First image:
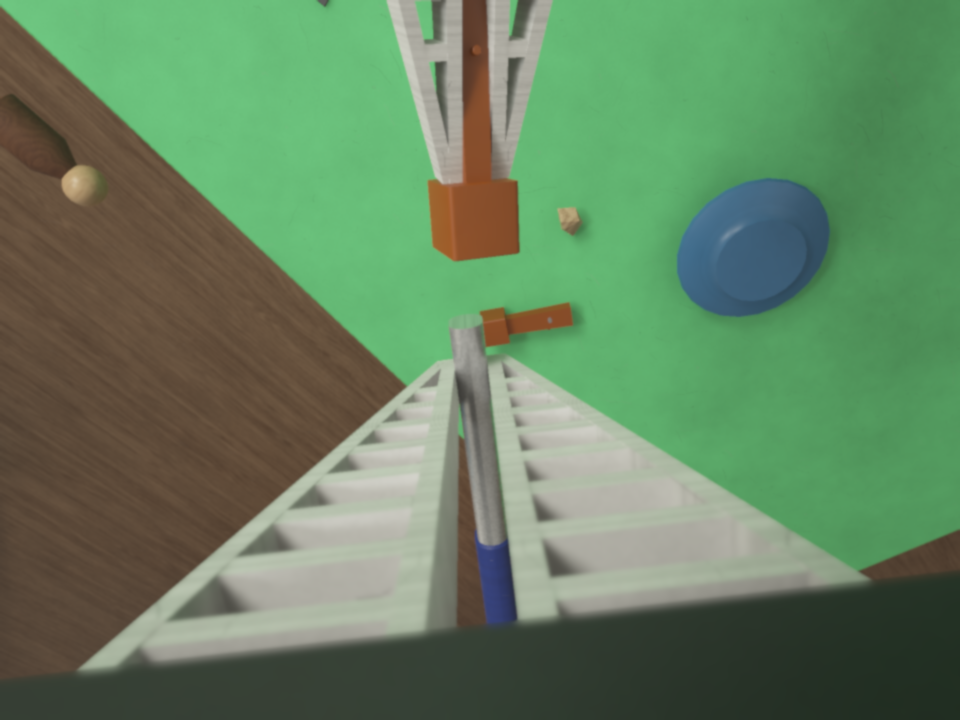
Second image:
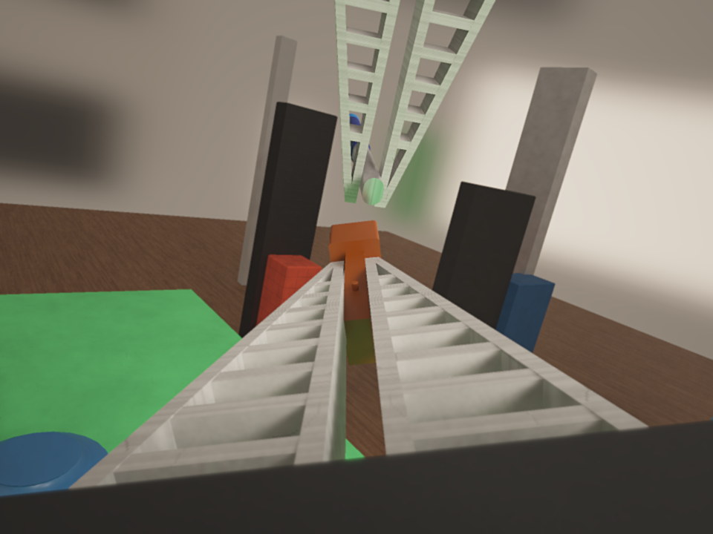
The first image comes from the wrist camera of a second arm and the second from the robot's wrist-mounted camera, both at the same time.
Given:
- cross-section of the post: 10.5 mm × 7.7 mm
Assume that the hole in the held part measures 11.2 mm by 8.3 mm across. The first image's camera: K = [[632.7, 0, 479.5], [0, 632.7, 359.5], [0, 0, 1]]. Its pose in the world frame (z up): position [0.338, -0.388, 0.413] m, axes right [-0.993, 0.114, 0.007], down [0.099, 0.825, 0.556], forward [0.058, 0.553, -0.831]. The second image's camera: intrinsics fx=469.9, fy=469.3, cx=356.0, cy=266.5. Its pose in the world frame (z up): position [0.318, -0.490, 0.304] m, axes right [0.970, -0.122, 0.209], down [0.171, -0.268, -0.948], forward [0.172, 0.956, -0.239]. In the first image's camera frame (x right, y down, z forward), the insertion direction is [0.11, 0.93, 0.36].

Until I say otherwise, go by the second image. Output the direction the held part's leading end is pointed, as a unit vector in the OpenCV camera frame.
[-0.01, -0.45, 0.89]
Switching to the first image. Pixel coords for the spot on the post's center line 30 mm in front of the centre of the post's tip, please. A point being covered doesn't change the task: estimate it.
(447, 183)
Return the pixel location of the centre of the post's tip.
(465, 321)
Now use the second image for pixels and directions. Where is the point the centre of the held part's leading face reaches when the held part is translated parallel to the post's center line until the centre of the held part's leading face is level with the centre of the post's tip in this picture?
(354, 233)
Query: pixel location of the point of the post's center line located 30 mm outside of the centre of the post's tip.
(383, 222)
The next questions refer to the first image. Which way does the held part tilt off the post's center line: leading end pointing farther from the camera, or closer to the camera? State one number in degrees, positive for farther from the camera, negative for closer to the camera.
0.4
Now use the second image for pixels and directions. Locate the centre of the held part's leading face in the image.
(356, 246)
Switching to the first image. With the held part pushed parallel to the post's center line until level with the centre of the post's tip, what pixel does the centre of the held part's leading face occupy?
(480, 297)
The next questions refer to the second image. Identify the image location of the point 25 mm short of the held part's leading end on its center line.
(357, 279)
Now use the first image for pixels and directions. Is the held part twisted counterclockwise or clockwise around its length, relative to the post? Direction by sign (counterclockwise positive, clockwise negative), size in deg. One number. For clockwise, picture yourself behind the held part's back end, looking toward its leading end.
17.0
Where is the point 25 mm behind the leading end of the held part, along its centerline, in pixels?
(468, 141)
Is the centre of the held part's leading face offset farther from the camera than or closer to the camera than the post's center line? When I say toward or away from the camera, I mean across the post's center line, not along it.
farther
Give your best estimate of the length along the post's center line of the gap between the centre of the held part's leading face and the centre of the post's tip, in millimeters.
12.0
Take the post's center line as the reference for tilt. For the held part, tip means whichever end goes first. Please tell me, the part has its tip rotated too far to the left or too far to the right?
Too far to the left.
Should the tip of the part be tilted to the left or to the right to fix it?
The tip should be tilted to the right.
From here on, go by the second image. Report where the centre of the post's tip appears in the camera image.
(373, 191)
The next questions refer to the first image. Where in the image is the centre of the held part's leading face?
(474, 250)
